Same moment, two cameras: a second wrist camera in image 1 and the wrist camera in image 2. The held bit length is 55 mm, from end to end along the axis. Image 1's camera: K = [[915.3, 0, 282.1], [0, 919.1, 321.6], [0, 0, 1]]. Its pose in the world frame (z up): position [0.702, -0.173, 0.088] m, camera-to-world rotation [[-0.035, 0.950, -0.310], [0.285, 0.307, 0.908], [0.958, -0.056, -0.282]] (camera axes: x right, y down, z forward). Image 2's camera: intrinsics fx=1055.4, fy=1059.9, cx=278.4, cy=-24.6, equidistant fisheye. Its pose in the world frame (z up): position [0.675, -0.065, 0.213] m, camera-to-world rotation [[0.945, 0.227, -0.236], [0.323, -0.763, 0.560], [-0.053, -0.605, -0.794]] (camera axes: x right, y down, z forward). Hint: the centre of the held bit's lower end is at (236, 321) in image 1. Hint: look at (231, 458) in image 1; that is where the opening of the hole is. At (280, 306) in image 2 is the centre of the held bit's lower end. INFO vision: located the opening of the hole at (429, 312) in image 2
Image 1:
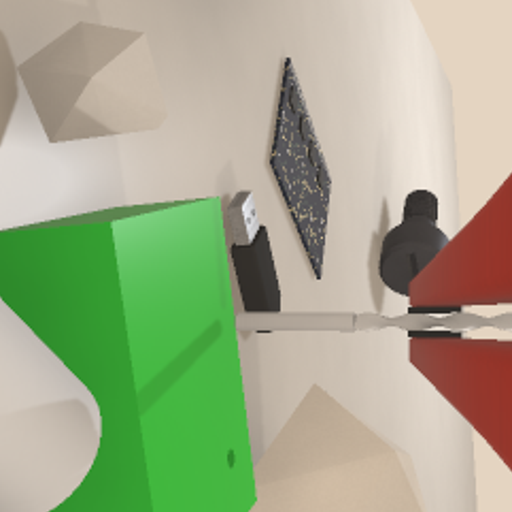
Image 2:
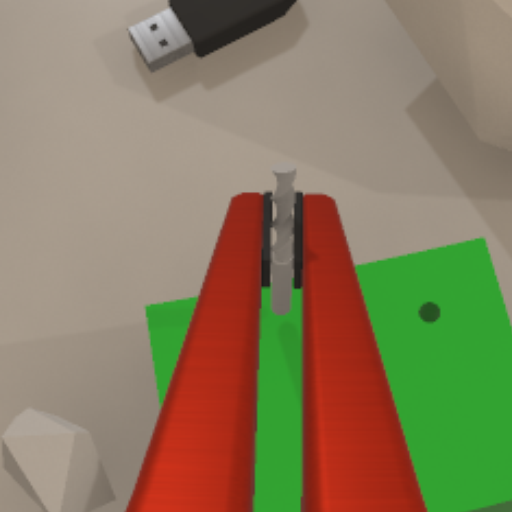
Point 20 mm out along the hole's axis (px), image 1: (326, 456)
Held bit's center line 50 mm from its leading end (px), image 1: (486, 321)
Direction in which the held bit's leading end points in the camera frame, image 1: [-0.96, 0.00, 0.26]
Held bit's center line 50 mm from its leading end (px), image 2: (283, 185)
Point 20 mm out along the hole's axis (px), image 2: (438, 274)
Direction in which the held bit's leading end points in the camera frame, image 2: [0.00, 0.62, 0.78]
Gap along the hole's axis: 0.25 cm
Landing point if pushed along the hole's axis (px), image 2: (281, 311)
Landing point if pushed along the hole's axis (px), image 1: (225, 322)

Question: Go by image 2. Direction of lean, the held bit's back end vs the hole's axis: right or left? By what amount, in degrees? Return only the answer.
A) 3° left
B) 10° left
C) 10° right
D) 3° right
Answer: D

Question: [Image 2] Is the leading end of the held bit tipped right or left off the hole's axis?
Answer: Left

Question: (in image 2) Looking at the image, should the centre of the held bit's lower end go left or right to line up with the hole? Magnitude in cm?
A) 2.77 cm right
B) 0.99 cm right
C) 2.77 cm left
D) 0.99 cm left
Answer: A

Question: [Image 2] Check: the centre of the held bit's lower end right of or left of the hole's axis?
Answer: Left

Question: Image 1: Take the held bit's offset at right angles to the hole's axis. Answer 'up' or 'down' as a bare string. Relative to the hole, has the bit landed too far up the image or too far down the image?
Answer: up

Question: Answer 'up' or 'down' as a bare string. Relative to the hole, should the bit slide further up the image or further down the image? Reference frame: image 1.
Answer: down
